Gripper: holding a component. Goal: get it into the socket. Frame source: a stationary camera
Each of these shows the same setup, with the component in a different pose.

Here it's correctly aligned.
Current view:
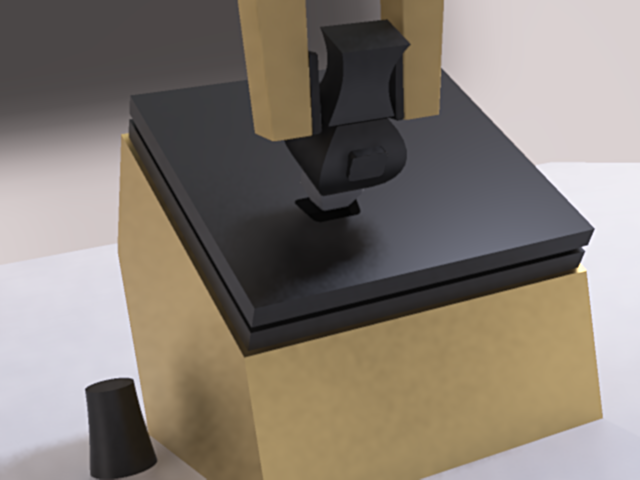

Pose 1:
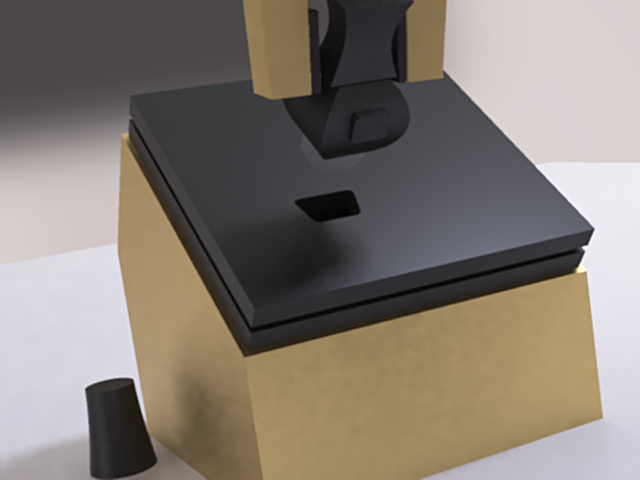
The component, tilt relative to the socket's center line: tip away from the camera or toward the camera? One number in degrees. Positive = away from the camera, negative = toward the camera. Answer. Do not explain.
0
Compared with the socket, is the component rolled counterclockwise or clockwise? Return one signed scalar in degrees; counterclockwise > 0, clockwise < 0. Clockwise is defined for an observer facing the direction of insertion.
1
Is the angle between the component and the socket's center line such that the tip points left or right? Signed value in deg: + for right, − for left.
0
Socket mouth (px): [330, 206]
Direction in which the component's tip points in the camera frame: [-0.15, 0.74, 0.65]

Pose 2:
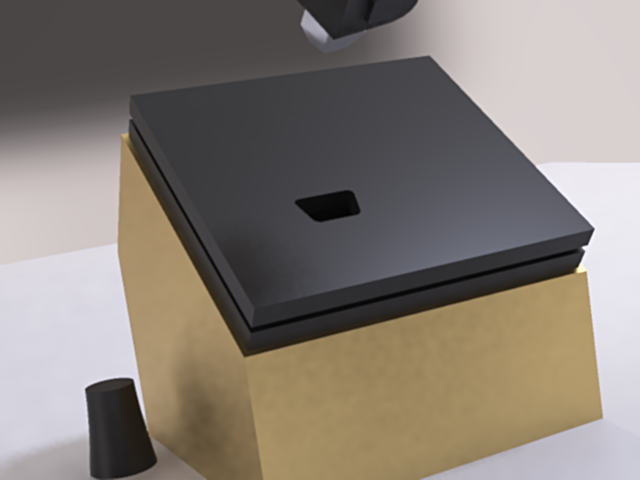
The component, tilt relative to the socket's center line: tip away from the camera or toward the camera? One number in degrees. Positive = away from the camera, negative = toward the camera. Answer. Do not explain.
8
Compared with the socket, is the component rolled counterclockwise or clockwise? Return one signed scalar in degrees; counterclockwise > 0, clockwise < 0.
13
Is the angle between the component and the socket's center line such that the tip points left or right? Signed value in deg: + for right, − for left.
-7
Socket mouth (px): [330, 206]
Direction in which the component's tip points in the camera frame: [-0.26, 0.62, 0.74]

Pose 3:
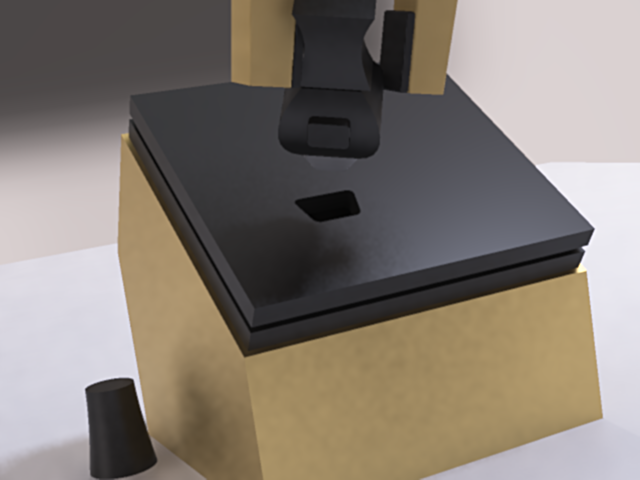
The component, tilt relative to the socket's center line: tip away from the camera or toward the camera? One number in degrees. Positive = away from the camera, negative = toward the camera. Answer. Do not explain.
9
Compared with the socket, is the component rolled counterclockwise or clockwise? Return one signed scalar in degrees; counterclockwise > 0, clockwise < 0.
-30
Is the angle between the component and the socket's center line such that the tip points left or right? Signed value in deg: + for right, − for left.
7
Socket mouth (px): [330, 206]
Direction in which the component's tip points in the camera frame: [-0.01, 0.66, 0.75]

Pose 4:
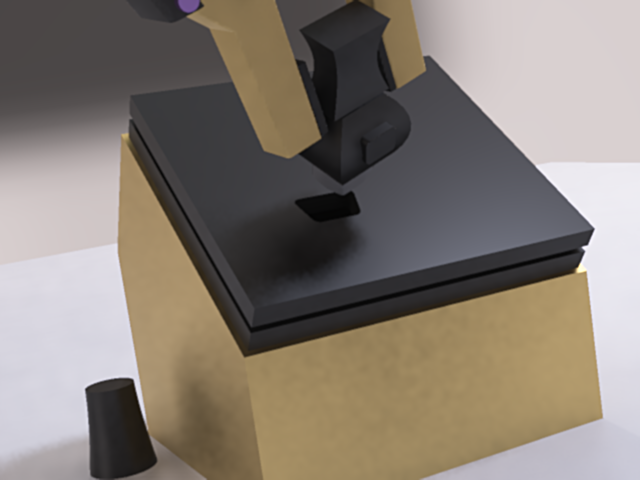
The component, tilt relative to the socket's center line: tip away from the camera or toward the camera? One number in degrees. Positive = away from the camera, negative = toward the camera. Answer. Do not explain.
6
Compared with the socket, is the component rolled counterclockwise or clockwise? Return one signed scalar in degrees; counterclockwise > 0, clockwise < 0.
16
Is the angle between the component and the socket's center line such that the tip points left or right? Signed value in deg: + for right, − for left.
9
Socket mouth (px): [330, 206]
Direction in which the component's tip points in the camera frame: [0.02, 0.70, 0.72]

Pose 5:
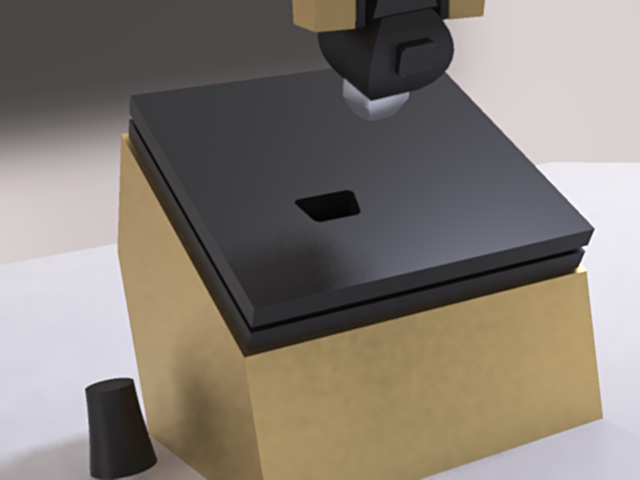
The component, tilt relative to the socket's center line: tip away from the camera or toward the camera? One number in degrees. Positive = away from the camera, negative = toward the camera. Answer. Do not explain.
-3
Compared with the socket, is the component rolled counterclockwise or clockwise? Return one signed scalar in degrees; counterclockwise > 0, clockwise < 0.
6
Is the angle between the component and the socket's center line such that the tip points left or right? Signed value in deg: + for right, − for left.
4
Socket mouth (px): [330, 206]
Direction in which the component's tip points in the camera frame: [-0.09, 0.79, 0.60]

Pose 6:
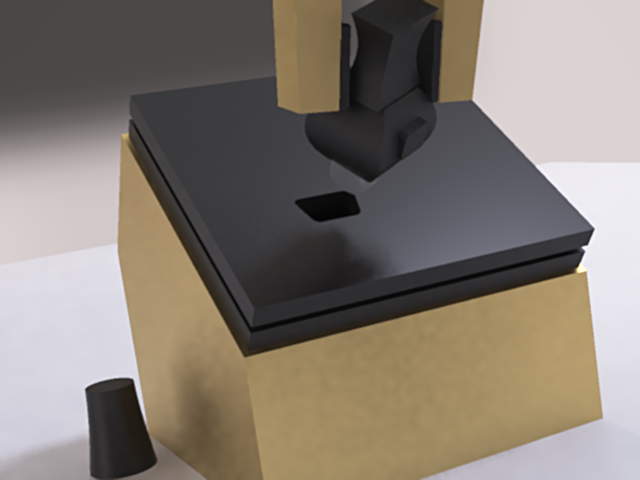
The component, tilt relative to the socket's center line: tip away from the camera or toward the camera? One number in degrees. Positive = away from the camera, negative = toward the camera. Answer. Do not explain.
1
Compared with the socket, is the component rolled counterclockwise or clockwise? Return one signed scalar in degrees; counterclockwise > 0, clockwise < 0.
26
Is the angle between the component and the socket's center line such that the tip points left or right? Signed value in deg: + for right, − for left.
0
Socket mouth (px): [330, 206]
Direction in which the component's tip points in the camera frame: [-0.14, 0.74, 0.66]

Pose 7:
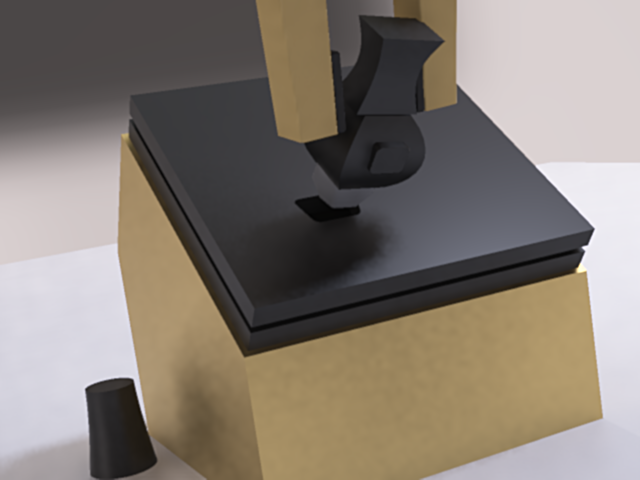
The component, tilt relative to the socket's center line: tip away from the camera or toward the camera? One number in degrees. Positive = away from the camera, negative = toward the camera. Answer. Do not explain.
-8
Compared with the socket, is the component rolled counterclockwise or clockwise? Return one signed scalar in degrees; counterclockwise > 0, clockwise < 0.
2
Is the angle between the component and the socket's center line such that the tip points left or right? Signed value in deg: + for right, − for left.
-7
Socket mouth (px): [330, 206]
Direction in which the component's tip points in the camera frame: [-0.28, 0.80, 0.54]
